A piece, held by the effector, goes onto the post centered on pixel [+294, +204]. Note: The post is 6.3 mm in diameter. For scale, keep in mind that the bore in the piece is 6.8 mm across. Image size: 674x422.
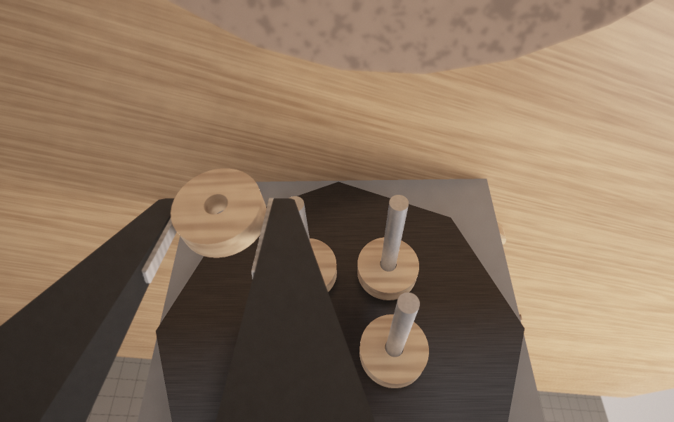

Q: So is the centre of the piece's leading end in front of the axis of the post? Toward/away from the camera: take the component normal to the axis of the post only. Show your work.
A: Leading end at [224, 219], post at [294, 204]
Gap along the axis ≈ 9.5 mm
Pushed straight on, it lands at [231, 235]
Its miss has a component of 11.7 px toward the viewer
Scale that way ≈ 2.62 px/mm
Offset = 11.7 / 2.62 = 4.5 mm
=> Yes

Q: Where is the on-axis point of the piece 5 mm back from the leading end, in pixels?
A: [219, 210]

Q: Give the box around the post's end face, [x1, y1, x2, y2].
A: [284, 196, 304, 212]

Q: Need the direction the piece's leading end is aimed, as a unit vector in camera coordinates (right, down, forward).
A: [0.08, 0.54, 0.84]

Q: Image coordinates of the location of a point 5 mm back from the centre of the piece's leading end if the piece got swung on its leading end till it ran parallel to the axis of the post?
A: [220, 210]
